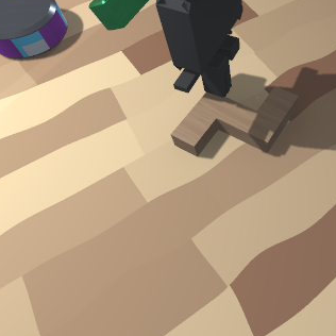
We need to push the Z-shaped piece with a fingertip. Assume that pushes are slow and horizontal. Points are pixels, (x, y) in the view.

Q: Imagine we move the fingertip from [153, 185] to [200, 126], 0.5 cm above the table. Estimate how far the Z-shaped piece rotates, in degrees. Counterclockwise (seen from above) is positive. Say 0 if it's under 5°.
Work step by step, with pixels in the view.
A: In the view, it goes mostly up.
The center of mass is at [237, 120].
The push's line passes left of the center of mass.
Pushing up, left of the center of mass, turns it clockwise.
Answer: -15
